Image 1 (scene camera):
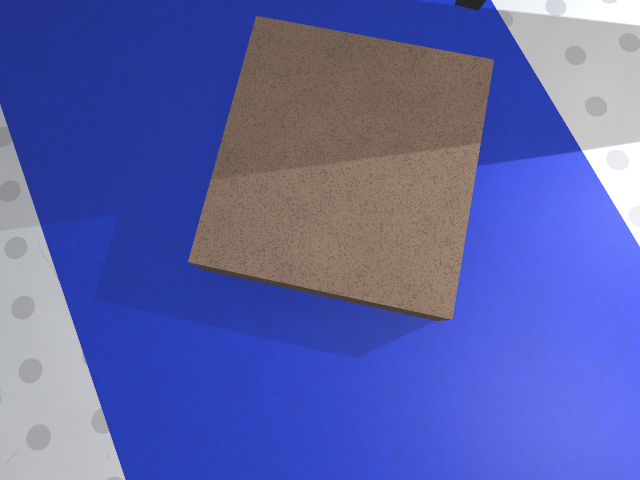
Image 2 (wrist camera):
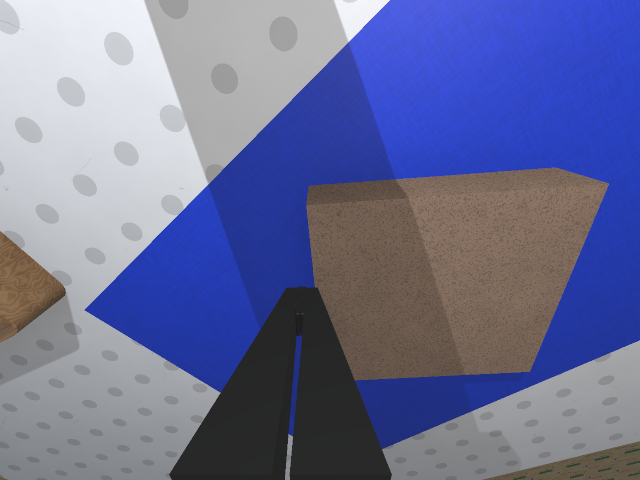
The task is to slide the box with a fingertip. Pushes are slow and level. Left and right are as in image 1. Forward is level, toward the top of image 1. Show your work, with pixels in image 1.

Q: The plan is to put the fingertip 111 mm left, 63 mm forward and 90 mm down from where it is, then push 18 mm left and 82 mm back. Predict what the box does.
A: Center of mass: (345, 167)
Path: (309, 10) to (288, 94)
Looking along the push, its line passes 62 mm right of the center of mass.
Pushing on the right turns it counterclockwise.
Answer: It slides, and turns counterclockwise by about 15° (seen from above).
